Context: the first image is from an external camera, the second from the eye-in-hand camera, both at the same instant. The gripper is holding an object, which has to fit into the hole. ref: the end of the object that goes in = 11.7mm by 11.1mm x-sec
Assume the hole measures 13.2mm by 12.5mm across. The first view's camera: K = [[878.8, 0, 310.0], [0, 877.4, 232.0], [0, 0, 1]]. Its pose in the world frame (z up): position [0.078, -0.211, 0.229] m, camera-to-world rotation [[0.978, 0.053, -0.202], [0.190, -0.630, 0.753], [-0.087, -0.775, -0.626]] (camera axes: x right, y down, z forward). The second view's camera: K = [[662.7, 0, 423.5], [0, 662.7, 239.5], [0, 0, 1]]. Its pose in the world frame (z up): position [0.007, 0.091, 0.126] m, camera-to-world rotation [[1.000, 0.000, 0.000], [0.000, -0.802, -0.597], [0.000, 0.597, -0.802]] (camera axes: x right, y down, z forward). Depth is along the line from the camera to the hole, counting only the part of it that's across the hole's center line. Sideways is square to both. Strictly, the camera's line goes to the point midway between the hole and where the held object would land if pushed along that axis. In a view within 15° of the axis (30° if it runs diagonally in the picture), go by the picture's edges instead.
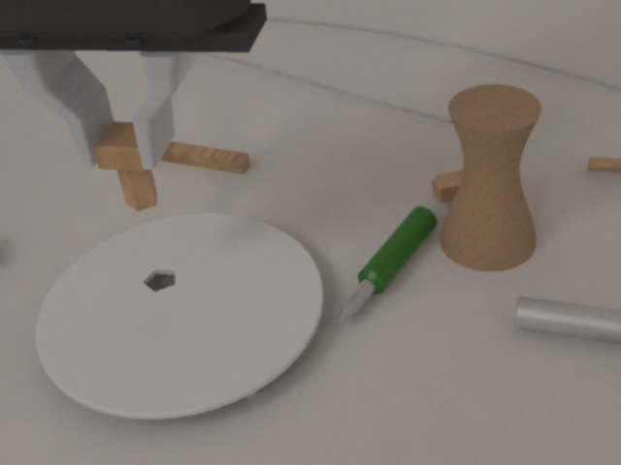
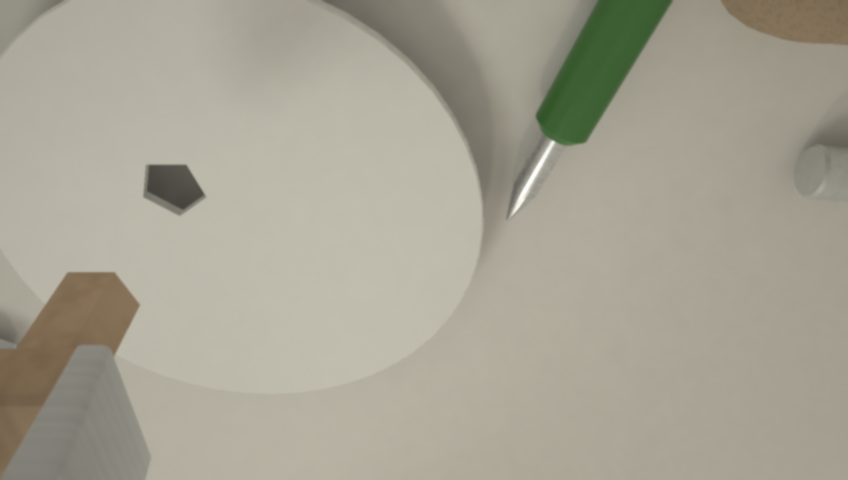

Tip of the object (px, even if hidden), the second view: (102,292)

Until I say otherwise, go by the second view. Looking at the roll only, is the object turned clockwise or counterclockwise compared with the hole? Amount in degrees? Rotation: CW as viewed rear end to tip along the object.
0.0°
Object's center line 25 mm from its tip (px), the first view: (128,144)
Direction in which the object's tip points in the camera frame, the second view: [0.00, -0.60, 0.80]

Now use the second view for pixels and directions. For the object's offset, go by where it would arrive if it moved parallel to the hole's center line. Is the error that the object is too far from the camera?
No

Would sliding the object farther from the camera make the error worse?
No
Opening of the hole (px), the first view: (160,279)
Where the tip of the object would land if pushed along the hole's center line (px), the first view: (162,275)

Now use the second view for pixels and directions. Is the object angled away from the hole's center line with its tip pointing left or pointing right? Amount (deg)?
0.0°
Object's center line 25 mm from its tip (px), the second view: (27,419)
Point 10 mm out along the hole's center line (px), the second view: (156,216)
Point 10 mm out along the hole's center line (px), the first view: (155,259)

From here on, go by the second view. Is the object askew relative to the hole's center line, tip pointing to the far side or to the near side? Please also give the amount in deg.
0.0°
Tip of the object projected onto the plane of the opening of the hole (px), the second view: (169,178)
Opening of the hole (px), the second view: (172,188)
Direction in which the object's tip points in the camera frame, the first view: [0.09, 0.77, 0.63]
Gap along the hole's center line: 35.1 mm
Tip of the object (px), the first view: (143,202)
